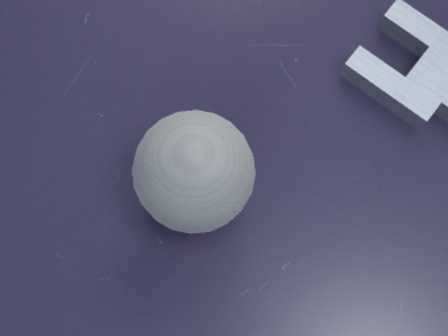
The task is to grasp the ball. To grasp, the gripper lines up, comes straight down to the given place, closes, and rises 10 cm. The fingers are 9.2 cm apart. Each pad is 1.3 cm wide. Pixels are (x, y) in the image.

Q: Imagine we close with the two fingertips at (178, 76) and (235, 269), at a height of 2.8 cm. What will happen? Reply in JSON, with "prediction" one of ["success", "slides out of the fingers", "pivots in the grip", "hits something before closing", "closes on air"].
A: {"prediction": "success"}
